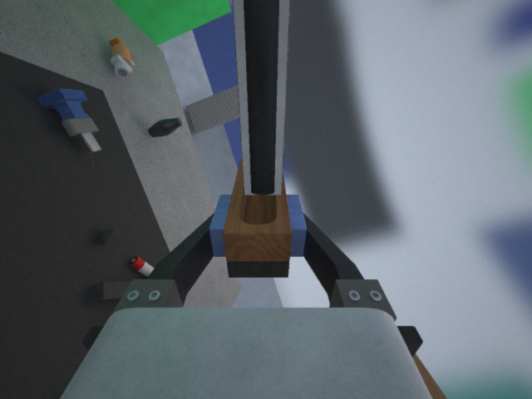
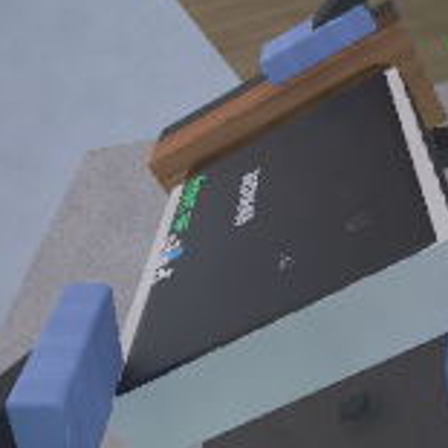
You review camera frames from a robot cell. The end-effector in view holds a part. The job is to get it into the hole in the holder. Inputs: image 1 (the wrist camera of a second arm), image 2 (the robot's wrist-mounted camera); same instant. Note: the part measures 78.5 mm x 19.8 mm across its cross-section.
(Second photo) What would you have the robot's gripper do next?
Move the part 0.34 cm farther from the camera. Then guide it straight in.

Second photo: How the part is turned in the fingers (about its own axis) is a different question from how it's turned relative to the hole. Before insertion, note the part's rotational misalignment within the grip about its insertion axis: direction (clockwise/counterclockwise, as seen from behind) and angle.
Counterclockwise, 29°

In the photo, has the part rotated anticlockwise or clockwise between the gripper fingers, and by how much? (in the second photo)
It has rotated 29° anticlockwise between the fingers.

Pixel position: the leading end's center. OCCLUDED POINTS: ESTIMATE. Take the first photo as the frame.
[263, 162]

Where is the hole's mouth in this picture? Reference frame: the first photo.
[259, 186]

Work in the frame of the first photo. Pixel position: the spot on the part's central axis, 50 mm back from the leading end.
[263, 72]

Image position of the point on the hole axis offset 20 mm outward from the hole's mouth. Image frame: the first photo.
[259, 159]

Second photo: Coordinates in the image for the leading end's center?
[295, 154]

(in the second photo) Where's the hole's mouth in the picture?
[295, 143]

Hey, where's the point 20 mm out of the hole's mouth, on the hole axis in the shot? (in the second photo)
[295, 166]

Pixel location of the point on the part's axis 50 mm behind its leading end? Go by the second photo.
[293, 227]

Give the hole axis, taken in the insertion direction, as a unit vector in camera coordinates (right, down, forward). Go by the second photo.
[-0.02, -0.54, 0.84]

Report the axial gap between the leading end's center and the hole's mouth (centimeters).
1.85 cm

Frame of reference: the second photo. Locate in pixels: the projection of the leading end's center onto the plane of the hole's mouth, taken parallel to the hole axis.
[296, 133]

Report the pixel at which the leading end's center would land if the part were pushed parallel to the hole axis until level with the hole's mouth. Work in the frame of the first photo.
[263, 188]

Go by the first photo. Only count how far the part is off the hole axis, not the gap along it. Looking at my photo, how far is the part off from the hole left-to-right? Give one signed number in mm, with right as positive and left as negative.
+2.9 mm
